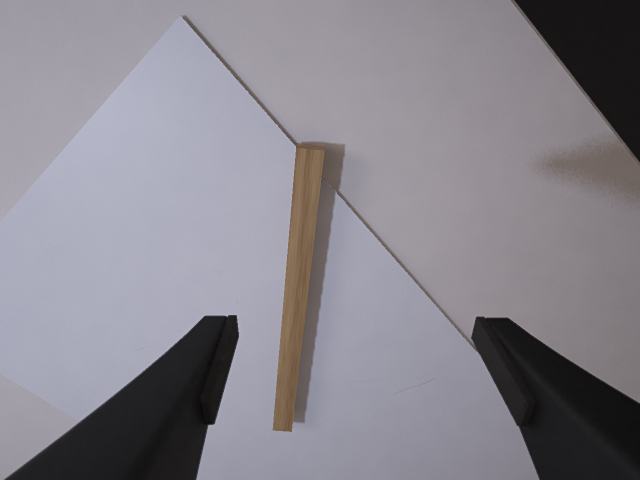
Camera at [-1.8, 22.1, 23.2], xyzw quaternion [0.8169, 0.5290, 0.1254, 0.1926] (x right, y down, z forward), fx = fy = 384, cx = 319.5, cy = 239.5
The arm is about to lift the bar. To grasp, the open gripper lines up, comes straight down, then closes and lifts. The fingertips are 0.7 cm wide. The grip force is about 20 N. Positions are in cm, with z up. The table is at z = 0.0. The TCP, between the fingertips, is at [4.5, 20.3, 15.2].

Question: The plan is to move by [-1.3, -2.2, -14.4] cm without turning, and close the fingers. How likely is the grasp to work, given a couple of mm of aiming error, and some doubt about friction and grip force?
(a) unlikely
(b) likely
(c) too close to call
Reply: b
